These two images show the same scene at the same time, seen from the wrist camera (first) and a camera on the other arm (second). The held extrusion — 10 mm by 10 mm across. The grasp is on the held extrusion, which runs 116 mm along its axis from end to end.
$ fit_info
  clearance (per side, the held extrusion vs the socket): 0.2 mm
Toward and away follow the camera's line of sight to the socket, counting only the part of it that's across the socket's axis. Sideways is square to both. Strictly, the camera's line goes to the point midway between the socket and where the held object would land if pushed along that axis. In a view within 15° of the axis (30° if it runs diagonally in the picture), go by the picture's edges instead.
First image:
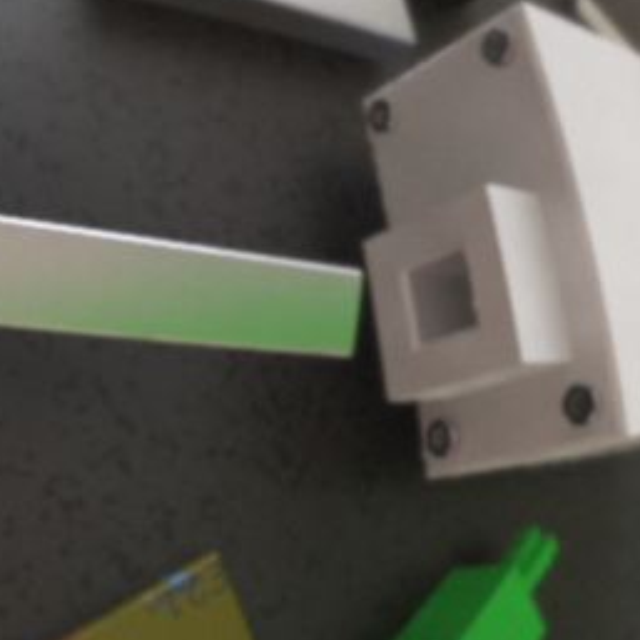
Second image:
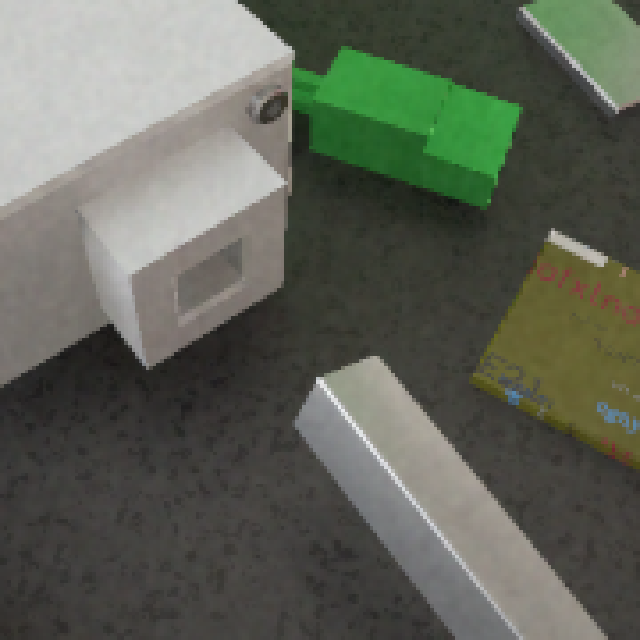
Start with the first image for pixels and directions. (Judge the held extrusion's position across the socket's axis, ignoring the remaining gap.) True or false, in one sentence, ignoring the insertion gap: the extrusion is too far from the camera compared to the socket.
False, it is not too far from the camera.

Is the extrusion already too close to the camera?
Yes

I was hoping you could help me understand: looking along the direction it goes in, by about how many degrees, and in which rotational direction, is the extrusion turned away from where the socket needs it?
20° clockwise

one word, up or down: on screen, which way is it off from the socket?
down

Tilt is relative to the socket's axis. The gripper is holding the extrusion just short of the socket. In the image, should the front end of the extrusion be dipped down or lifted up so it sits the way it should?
up

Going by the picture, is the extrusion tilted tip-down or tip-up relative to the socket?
tip-down

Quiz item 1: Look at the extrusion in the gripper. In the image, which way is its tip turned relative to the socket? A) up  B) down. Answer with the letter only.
B
